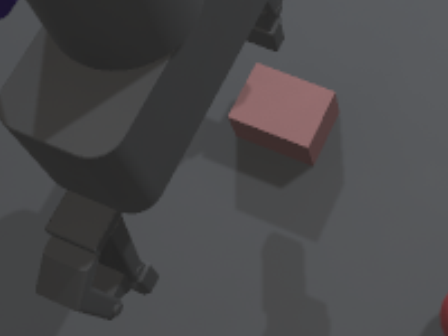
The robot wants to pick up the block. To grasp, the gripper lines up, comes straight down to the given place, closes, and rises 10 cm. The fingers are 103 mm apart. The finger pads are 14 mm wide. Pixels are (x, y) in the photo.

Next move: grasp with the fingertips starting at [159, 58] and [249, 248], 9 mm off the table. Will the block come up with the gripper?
No
